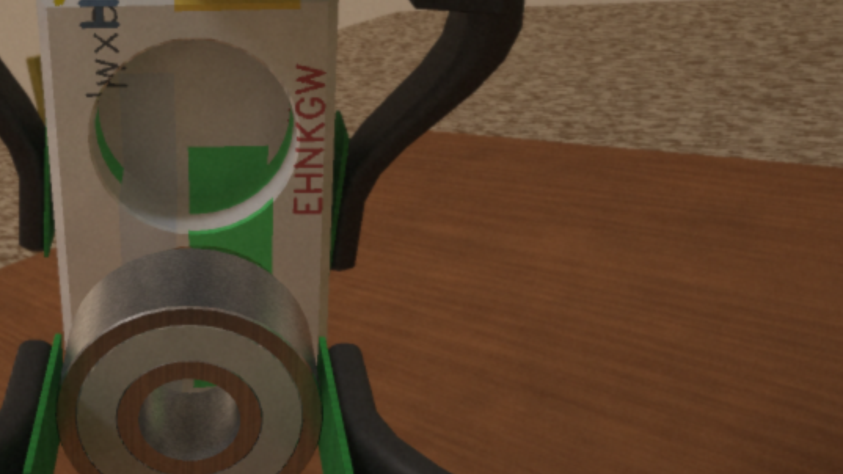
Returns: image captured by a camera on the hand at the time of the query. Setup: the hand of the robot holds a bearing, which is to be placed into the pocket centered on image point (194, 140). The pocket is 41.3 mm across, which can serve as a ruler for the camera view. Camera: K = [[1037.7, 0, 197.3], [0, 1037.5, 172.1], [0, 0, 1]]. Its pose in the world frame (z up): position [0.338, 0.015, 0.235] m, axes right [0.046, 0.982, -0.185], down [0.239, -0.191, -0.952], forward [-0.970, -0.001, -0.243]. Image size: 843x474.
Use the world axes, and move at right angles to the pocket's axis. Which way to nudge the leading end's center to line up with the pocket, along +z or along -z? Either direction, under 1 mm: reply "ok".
+z
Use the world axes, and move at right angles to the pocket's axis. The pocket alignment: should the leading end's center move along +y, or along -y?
+y
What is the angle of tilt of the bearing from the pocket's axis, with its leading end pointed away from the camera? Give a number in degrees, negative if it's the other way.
-2
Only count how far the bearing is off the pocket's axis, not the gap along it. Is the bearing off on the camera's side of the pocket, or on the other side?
the other side
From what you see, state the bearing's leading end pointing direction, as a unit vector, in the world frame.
[-0.98, 0.08, 0.19]
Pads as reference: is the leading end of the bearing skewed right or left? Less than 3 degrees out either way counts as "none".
none
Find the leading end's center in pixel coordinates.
[190, 355]
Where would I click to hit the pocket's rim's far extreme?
[193, 231]
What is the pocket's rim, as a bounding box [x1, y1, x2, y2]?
[91, 41, 296, 231]
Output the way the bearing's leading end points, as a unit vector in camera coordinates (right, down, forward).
[0.00, -0.43, 0.90]
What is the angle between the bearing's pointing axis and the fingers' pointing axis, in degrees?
2
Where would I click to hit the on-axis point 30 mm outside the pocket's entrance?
[193, 204]
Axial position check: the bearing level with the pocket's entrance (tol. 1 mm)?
No
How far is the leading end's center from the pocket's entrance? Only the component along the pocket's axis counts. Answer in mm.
46.3 mm
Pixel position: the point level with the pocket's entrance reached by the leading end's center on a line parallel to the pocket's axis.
[191, 229]
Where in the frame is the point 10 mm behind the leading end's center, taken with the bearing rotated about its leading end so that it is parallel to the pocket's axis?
[189, 390]
